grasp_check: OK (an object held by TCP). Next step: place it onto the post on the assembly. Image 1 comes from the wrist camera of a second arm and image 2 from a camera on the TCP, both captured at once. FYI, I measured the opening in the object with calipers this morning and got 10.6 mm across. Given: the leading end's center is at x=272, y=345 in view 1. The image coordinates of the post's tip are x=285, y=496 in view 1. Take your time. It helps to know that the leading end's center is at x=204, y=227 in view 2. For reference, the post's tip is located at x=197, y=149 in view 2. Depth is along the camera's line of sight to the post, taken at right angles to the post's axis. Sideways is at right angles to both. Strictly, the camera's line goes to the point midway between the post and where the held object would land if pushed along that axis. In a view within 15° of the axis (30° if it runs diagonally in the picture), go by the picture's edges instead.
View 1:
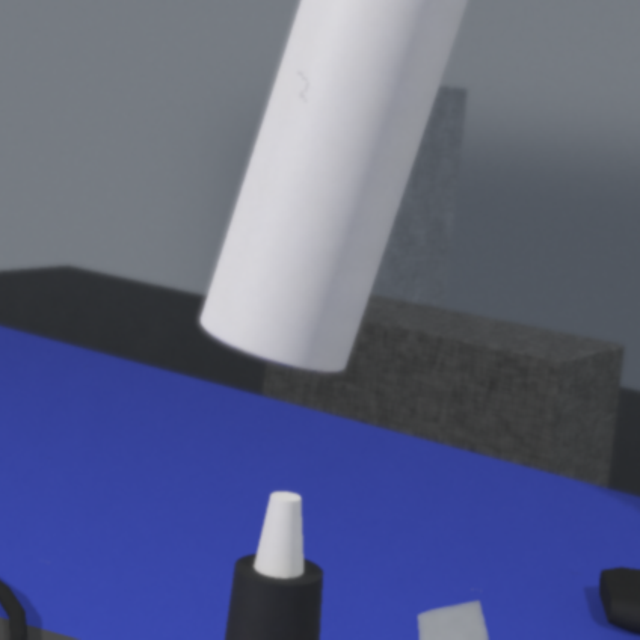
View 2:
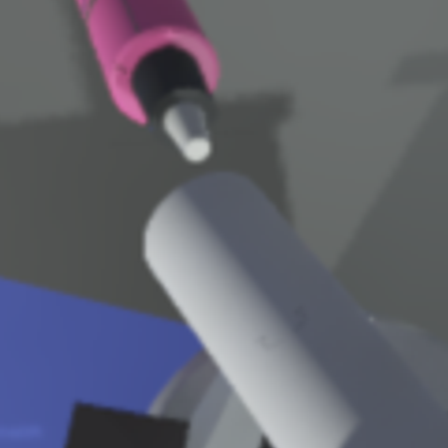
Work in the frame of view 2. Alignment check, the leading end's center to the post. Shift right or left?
right
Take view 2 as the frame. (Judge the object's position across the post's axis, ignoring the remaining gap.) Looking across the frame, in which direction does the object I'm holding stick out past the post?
To the left.
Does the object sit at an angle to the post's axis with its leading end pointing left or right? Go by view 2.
left
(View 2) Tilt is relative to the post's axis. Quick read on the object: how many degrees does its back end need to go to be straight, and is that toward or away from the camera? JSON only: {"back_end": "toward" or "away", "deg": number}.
{"back_end": "toward", "deg": 6}
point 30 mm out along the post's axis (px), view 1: x=314, y=188
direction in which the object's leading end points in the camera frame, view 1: [-0.30, 0.94, 0.14]
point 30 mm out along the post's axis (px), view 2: x=264, y=304
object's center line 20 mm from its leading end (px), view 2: x=290, y=339
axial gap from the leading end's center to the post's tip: 14.8 mm
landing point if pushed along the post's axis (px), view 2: x=175, y=156
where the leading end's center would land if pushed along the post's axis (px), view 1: x=258, y=496
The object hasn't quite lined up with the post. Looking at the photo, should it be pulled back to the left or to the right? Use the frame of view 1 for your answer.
It should be pulled back to the right.
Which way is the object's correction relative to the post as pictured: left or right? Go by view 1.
Right
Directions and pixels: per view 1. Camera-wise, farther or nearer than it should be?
Nearer
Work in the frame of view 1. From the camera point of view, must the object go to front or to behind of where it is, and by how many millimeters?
To behind, 0.8 mm
